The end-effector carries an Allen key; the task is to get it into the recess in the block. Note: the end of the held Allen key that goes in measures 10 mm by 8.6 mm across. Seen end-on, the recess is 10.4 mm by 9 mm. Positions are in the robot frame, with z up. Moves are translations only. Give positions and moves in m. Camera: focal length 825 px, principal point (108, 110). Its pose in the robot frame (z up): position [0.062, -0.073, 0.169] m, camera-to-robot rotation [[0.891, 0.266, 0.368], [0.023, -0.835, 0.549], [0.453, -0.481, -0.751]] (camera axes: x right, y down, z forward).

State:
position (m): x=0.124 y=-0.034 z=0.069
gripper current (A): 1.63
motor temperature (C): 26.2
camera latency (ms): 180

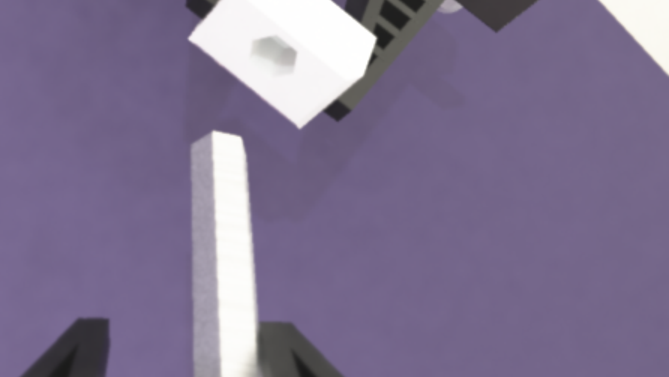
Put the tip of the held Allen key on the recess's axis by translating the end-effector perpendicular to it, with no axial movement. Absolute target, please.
x=0.124 y=-0.033 z=0.074
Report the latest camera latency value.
180 ms
